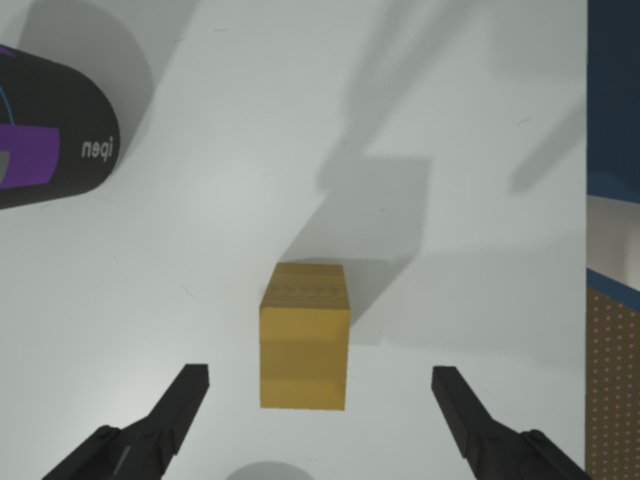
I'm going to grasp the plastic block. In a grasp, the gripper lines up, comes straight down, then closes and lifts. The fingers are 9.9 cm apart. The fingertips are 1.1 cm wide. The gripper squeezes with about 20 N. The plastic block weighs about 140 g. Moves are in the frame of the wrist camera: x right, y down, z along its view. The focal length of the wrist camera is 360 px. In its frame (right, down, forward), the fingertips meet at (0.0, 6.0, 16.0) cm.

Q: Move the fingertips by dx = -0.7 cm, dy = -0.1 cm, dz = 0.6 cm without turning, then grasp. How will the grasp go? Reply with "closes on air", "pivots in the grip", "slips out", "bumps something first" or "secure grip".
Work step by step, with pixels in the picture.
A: Open fingertips: (197, 367) and (412, 370)
Their height above the table: 7.3 cm
Way in: clear.
Between the pads: nothing. They close 0.6 cm short of it.
Answer: closes on air

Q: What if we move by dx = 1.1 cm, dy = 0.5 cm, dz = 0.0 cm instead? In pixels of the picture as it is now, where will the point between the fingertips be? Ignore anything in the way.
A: (346, 387)

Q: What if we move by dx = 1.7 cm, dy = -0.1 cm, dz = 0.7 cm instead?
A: (356, 366)

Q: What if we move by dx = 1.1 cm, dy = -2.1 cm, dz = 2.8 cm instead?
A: (341, 314)

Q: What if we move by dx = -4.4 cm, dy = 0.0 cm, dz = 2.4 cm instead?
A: (234, 358)
